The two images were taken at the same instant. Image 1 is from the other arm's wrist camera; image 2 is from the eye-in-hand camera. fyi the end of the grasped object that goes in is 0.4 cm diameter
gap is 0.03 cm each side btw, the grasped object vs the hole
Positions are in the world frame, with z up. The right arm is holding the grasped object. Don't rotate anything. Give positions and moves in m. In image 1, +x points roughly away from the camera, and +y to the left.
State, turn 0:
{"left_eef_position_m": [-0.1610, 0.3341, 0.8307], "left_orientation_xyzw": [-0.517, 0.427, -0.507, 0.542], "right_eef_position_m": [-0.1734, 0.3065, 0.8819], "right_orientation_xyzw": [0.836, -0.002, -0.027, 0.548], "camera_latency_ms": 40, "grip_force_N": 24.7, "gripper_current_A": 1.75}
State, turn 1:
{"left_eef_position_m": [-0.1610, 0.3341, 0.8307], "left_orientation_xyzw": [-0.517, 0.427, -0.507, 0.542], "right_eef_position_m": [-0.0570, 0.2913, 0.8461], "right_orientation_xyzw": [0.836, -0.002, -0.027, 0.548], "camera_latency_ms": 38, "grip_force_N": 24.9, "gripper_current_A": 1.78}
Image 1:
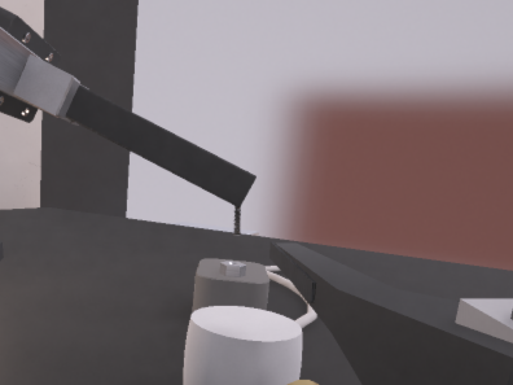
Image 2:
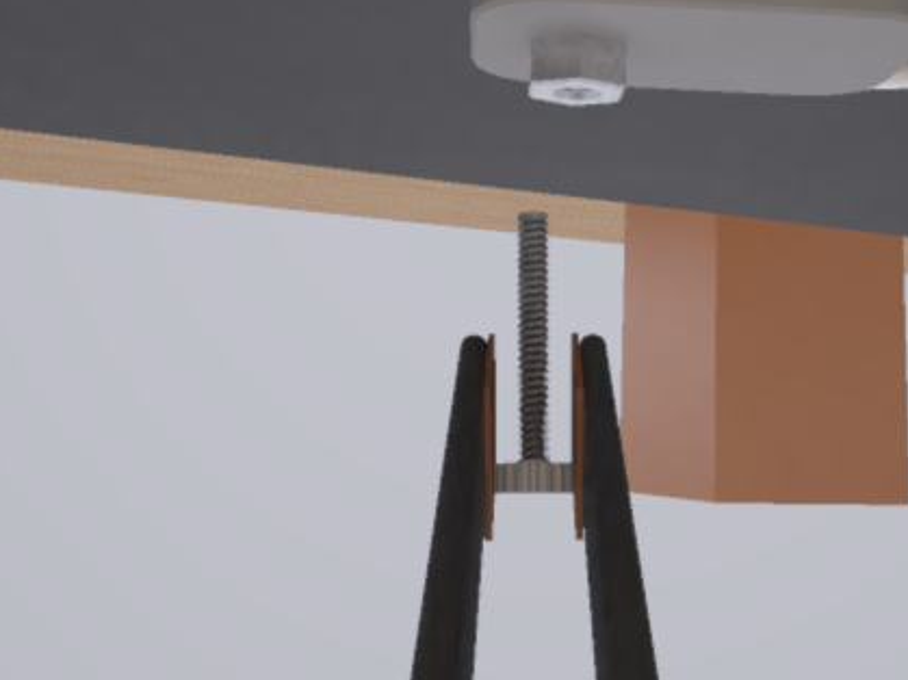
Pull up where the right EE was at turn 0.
[-0.1734, 0.3065, 0.8819]
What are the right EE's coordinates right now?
[-0.0570, 0.2913, 0.8461]
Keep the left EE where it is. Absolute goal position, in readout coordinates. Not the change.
[-0.1610, 0.3341, 0.8307]
